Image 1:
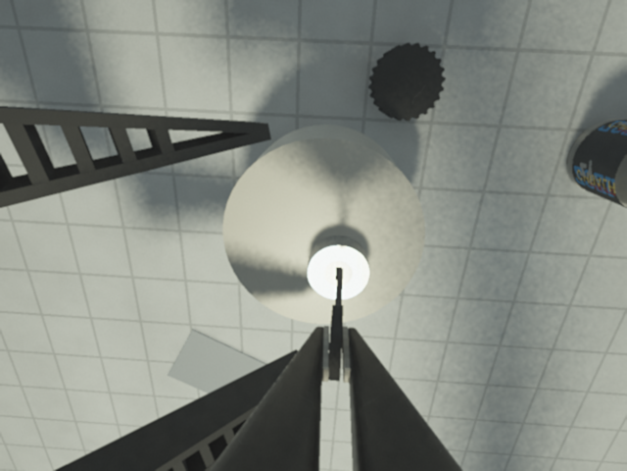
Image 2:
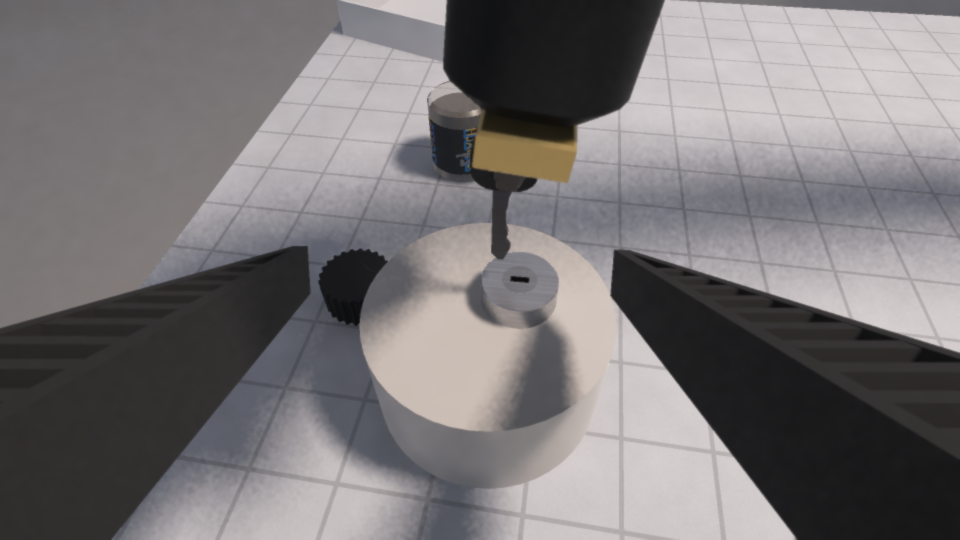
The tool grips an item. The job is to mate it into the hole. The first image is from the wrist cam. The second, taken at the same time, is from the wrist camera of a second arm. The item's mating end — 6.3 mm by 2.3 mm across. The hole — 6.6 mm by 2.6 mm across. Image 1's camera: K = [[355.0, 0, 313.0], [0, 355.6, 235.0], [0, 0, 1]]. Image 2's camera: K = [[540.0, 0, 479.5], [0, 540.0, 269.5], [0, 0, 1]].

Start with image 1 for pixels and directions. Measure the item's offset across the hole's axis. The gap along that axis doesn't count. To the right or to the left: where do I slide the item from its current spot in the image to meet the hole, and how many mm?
To the left, 1.0 mm

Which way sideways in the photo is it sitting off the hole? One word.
right

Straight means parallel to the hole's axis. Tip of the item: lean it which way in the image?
Left

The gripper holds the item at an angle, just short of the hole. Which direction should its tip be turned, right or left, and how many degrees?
Left, 3 degrees

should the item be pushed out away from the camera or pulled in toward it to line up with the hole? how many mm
pushed out away from the camera, 6.9 mm

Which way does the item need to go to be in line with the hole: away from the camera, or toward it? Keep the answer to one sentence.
It needs to go away from the camera.

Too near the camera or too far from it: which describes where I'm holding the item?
Too near the camera.
